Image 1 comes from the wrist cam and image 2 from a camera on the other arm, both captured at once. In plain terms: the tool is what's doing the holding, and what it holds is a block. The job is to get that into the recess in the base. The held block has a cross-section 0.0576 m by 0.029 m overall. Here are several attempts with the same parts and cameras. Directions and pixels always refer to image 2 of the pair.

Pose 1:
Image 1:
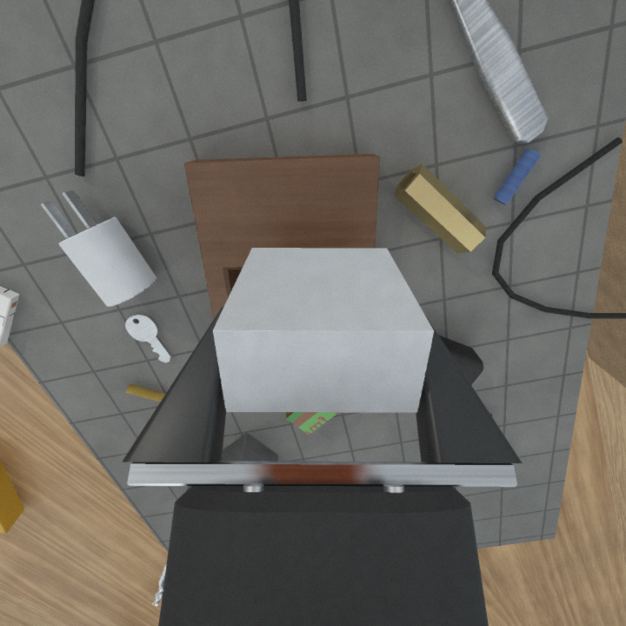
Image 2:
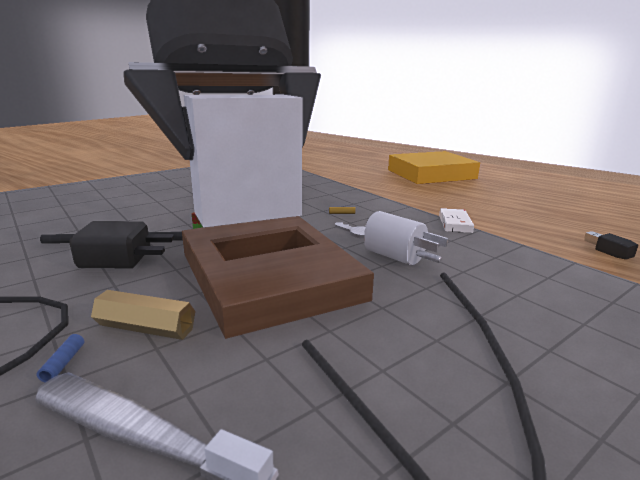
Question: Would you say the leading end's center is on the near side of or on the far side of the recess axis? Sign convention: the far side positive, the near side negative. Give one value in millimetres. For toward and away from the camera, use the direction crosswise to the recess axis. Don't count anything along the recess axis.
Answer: -26.8

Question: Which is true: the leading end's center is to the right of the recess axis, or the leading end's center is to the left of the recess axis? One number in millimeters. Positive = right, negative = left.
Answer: -9.6

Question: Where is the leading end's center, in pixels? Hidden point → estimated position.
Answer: [248, 214]

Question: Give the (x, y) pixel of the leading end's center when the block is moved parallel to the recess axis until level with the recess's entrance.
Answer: [250, 259]

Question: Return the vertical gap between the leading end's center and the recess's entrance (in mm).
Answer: 29.8

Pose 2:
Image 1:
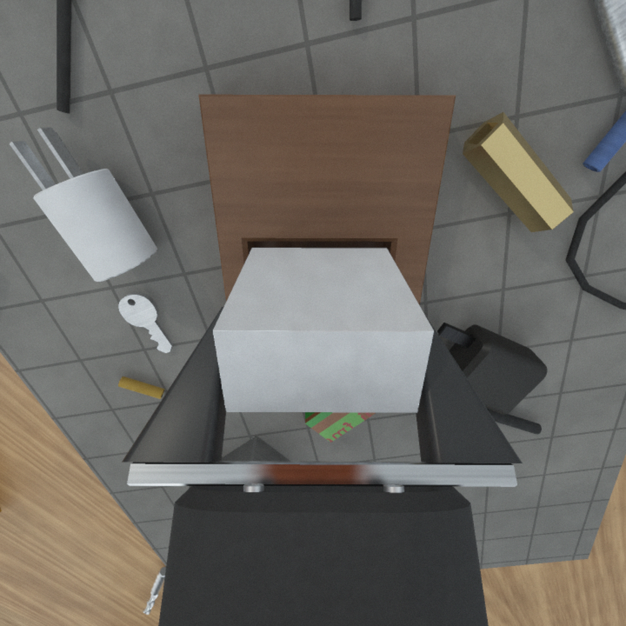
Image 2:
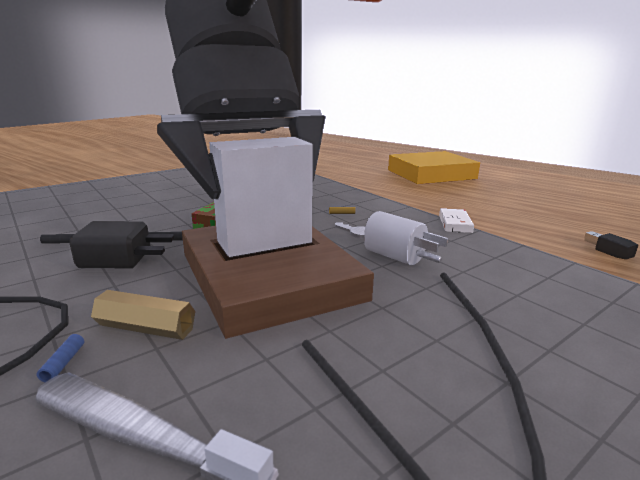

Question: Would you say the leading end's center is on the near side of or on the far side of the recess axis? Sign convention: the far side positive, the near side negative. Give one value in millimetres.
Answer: 0.0

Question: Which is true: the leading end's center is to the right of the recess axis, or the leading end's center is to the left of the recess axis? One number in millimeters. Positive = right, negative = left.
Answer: 0.0

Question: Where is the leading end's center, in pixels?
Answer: [264, 241]

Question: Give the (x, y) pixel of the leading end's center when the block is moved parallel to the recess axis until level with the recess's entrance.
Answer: [264, 241]

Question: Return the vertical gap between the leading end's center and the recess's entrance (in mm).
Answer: 0.2
